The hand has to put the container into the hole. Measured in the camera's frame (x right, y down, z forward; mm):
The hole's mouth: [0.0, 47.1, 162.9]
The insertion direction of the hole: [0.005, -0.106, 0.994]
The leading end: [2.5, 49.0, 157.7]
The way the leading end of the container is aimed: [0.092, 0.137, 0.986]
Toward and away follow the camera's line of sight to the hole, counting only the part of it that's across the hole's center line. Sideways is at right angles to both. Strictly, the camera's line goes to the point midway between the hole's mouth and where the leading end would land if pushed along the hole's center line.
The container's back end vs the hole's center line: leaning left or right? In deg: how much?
5° left

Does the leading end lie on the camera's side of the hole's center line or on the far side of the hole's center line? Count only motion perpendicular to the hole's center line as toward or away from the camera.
far side

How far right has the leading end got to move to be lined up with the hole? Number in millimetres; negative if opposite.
-3

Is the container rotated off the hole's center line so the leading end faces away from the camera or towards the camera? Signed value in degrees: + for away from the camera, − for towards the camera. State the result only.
14
